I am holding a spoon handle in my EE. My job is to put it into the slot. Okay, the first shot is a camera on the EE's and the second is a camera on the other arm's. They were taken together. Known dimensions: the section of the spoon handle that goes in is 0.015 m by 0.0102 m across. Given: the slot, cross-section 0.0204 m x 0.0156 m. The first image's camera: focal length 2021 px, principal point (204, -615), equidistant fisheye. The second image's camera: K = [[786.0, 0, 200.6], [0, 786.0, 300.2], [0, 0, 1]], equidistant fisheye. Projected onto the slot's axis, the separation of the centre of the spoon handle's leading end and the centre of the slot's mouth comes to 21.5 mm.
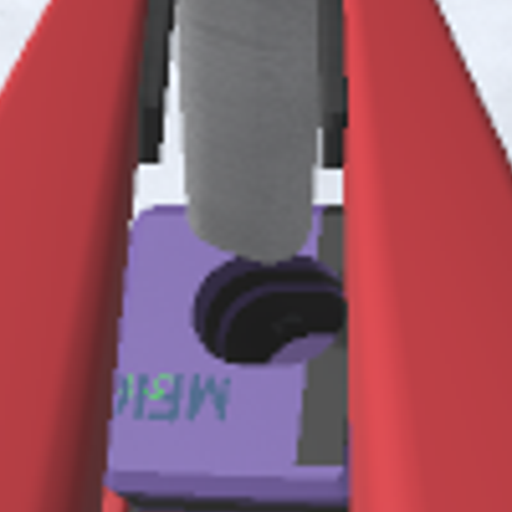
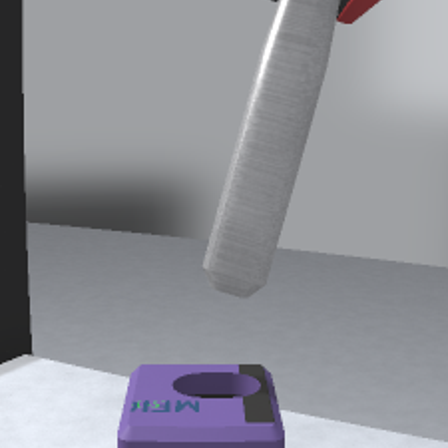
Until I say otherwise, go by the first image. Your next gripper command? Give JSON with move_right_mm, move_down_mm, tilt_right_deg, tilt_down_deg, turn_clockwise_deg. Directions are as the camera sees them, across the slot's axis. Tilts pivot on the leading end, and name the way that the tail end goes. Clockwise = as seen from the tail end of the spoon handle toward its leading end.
{"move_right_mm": -3.2, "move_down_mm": 2.5, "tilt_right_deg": -15, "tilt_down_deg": 1, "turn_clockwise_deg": -15}
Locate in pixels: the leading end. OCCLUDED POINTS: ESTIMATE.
(248, 230)
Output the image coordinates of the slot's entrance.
(268, 309)
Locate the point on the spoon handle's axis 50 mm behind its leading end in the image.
(249, 33)
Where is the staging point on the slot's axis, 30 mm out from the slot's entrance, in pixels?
(202, 227)
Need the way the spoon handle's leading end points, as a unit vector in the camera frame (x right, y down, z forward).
[0.02, 0.73, 0.68]
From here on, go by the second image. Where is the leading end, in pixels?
(229, 291)
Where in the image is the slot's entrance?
(216, 384)
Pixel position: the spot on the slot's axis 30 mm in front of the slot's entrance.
(217, 257)
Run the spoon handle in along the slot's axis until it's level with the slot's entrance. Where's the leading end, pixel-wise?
(228, 380)
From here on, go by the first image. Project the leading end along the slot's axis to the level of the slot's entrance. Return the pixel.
(292, 288)
